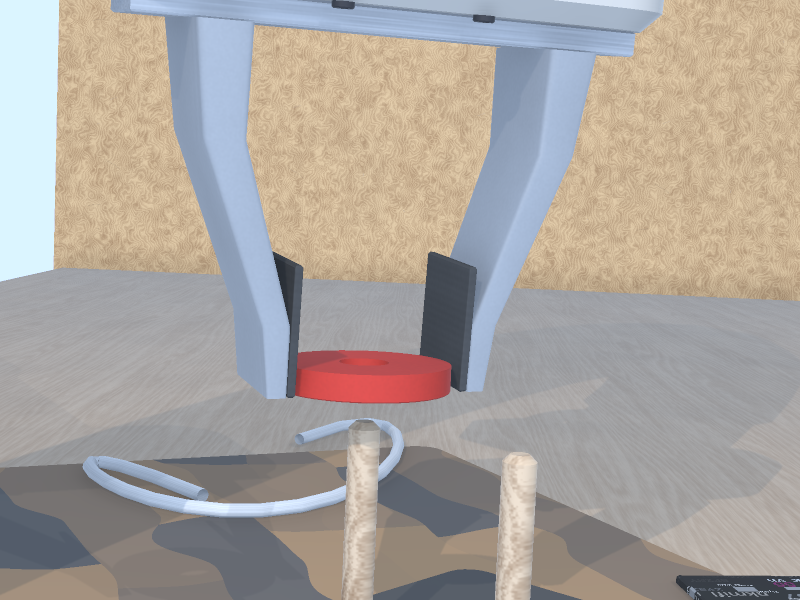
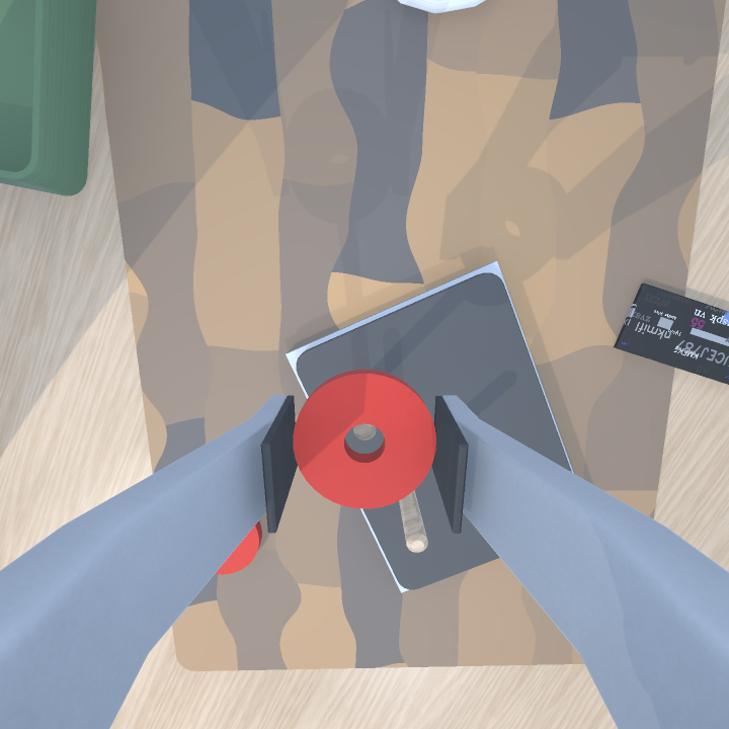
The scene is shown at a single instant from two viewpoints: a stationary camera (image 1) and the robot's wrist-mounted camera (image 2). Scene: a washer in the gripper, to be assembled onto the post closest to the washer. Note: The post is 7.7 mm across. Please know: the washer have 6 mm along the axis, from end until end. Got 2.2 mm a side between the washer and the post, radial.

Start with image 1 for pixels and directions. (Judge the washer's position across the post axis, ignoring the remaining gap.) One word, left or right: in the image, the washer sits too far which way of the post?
left
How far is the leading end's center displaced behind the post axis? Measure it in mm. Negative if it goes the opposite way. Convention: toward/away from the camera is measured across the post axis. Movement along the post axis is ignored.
1.4
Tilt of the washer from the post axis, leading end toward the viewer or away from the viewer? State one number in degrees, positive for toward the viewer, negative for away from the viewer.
0
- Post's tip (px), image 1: x=364, y=421
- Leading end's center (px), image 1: x=363, y=388
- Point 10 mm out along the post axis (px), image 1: x=366, y=379
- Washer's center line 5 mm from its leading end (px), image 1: x=364, y=368
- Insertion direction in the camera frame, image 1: [-0.04, 1.00, 0.08]
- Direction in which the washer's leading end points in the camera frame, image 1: [-0.04, 1.00, 0.09]
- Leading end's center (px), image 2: x=364, y=435
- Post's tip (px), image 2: x=364, y=431
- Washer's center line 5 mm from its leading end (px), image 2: x=364, y=441
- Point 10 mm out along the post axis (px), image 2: x=365, y=443
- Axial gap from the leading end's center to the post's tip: 7.6 mm
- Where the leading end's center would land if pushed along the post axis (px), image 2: x=364, y=426
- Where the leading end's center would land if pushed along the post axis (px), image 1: x=361, y=419
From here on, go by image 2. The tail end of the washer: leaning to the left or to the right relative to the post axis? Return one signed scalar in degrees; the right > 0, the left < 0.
0
